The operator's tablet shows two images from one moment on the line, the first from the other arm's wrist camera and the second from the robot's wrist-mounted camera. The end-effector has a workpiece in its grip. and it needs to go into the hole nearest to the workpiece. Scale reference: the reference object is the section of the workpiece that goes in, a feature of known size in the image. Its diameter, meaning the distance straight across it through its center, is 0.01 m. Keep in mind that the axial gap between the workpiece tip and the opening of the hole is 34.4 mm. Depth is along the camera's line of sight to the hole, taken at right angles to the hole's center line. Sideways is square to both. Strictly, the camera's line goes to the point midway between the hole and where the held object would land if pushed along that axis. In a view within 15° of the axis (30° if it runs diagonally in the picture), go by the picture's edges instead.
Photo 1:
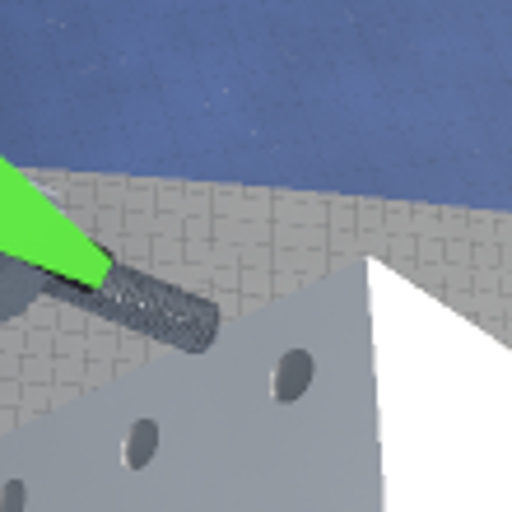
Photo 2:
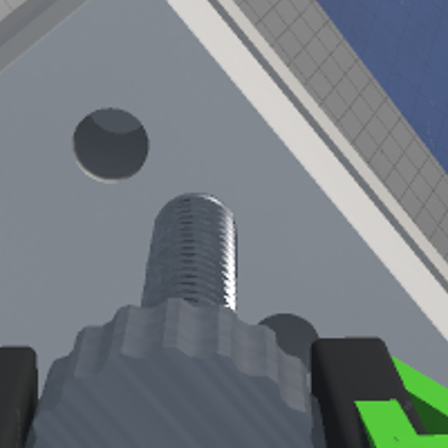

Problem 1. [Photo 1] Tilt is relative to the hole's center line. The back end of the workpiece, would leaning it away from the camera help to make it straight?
No
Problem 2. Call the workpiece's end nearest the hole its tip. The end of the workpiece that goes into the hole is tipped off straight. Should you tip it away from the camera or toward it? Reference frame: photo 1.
away
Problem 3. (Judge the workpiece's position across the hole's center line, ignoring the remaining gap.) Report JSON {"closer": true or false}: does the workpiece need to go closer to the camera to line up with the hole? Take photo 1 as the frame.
{"closer": false}
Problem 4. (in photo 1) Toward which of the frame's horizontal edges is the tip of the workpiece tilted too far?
Toward the top edge
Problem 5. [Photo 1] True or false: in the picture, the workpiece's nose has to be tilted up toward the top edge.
False
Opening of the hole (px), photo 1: x=291, y=376
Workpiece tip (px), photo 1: x=204, y=328
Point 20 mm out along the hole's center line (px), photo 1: x=221, y=337
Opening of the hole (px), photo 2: x=110, y=145
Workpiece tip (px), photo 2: x=195, y=229
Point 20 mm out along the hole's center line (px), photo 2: x=101, y=187
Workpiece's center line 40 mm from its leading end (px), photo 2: x=179, y=430
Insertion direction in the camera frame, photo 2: [-0.01, -0.17, 0.99]
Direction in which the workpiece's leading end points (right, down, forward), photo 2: [0.04, -0.24, 0.97]
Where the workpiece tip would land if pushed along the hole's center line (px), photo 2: x=192, y=149
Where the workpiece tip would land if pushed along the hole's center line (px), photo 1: x=329, y=397
